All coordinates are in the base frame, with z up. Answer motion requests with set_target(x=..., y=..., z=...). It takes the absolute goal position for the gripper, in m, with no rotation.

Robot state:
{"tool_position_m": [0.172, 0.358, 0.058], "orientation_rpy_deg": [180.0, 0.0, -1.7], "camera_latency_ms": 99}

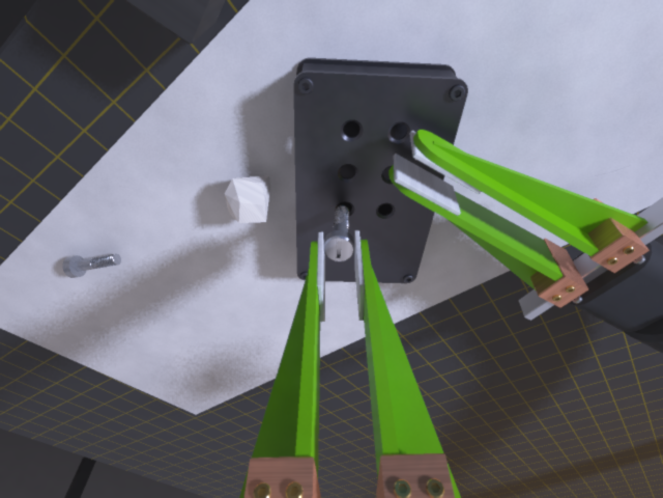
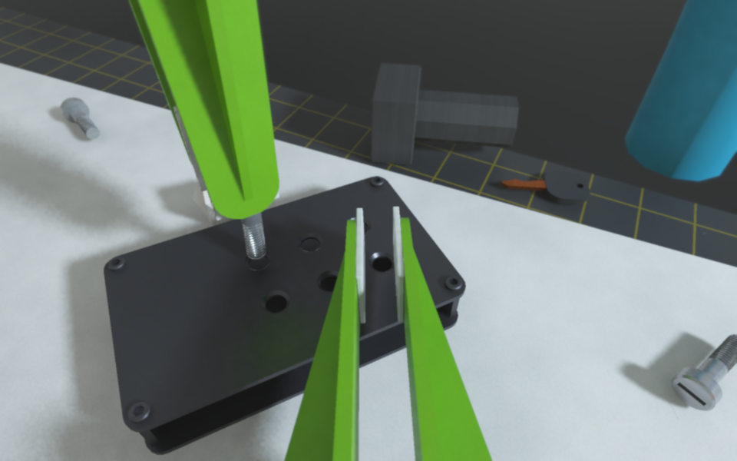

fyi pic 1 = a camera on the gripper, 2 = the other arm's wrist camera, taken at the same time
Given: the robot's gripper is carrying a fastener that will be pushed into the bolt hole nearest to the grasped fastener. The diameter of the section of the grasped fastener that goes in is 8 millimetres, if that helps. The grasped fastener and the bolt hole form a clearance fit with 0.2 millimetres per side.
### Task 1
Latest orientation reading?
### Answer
[180.0, 0.0, -1.7]
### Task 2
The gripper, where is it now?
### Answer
[0.172, 0.358, 0.058]
